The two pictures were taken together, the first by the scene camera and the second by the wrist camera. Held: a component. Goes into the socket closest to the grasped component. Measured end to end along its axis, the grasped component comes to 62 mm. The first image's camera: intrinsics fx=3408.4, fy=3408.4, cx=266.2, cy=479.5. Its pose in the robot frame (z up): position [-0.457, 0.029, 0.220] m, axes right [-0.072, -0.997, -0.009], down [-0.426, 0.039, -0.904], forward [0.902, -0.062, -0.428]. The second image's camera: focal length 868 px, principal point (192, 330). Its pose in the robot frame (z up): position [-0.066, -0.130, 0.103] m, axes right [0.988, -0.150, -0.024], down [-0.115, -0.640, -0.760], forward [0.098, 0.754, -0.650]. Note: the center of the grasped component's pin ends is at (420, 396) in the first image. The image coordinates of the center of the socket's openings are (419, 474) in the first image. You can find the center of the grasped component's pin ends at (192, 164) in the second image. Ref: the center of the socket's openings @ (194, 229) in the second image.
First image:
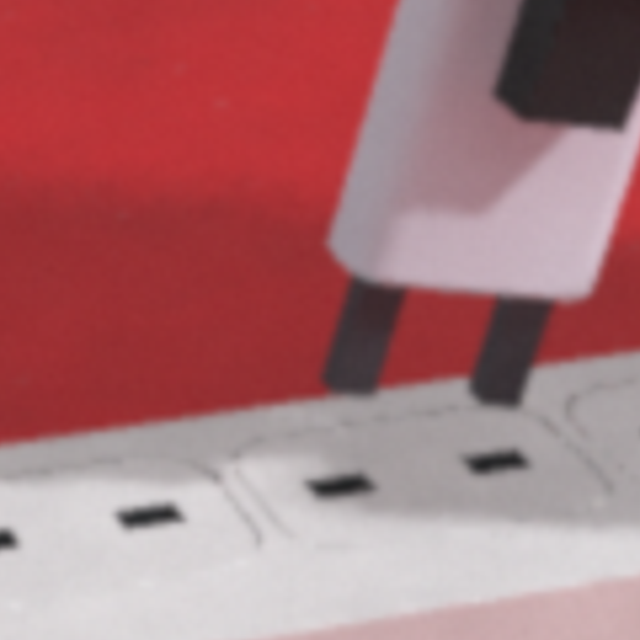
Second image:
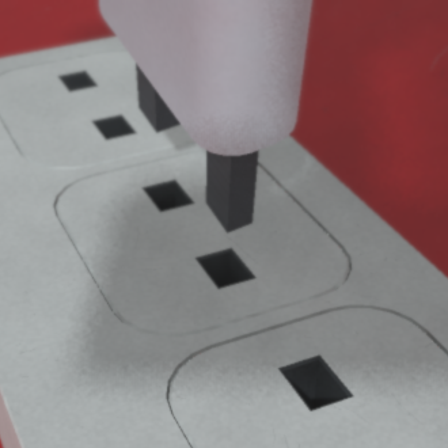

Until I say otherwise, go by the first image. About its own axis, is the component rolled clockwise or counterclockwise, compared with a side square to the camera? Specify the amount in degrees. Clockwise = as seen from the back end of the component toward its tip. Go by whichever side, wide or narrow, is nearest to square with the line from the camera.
Counterclockwise, 32 degrees
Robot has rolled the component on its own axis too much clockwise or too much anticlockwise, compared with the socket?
anticlockwise
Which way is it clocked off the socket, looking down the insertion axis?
Counterclockwise
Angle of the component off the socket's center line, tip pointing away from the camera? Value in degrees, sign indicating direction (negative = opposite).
-1
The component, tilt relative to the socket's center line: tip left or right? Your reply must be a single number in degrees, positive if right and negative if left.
-15
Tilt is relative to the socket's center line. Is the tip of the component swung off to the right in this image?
No.
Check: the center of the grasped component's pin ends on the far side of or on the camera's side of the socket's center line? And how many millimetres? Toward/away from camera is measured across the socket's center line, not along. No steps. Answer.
0 mm
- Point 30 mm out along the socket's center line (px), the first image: (421, 263)
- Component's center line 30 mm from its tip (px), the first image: (485, 188)
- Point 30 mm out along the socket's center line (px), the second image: (189, 39)
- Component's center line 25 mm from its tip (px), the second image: (192, 17)
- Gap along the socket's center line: 11 mm
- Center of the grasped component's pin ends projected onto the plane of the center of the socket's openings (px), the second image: (194, 229)
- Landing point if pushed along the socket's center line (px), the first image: (419, 474)
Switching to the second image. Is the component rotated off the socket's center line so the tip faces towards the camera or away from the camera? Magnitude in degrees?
Away, 15 degrees
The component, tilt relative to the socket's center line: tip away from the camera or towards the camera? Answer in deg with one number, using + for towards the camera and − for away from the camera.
-15
